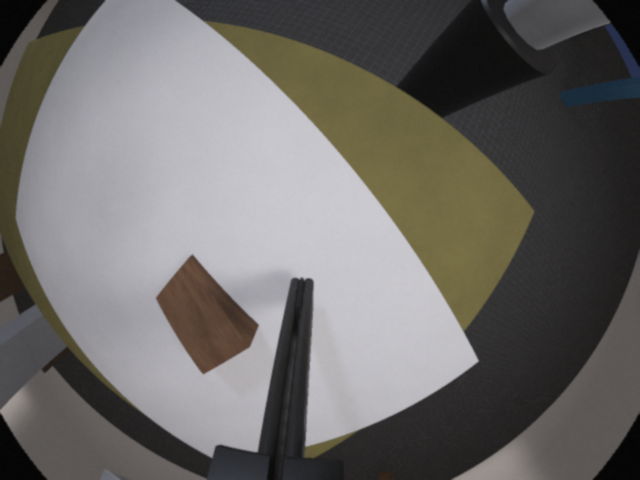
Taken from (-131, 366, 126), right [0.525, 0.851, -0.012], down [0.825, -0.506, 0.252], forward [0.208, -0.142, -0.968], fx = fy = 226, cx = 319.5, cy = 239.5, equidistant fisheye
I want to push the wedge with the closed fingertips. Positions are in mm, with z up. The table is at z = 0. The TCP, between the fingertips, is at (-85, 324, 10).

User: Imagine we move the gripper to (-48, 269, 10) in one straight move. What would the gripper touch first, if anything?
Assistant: Nothing
